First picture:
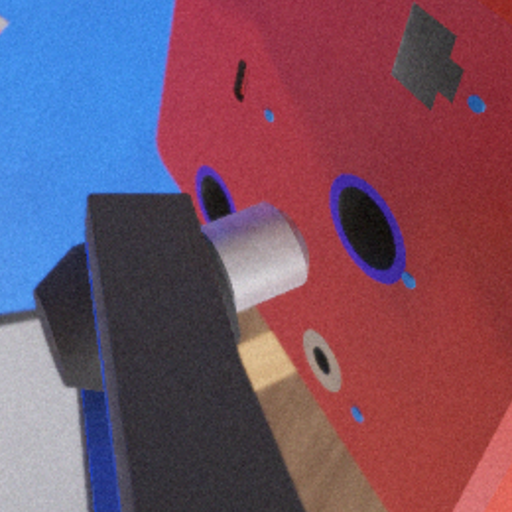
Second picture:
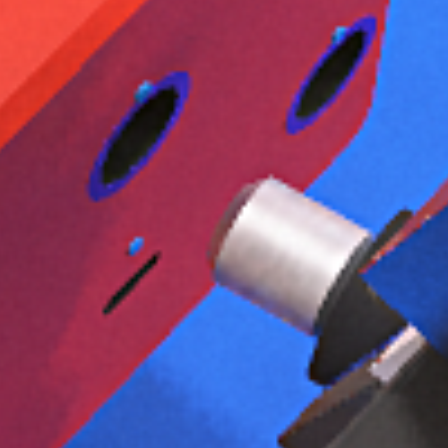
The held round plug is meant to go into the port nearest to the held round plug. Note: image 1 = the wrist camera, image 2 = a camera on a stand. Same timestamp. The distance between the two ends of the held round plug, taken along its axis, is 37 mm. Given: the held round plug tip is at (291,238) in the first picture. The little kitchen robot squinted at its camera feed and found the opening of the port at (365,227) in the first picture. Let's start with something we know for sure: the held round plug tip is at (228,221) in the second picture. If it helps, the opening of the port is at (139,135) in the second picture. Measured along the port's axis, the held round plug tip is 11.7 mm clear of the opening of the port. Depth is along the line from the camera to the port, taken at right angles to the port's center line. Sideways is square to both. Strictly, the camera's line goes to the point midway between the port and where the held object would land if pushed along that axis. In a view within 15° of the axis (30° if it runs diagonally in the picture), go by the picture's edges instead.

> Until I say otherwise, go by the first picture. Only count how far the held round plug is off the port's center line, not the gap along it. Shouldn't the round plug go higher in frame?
No
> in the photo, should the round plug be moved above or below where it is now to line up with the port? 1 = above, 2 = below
2
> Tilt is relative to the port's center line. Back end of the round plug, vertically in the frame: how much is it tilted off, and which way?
4°, down
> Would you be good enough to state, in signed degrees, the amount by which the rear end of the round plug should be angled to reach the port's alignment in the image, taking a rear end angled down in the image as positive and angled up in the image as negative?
-4°
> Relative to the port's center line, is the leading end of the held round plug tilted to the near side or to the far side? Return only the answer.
Near side
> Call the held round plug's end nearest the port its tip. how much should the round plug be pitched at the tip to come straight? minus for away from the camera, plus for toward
-7°
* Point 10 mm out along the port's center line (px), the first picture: (306,246)
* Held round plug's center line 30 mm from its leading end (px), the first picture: (95,318)
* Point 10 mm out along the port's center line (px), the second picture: (221,198)
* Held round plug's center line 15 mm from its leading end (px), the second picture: (367,300)
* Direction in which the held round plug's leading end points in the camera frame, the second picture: [-0.84, -0.50, 0.22]
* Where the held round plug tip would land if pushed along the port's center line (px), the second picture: (132,148)
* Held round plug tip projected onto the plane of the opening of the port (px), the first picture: (361,216)
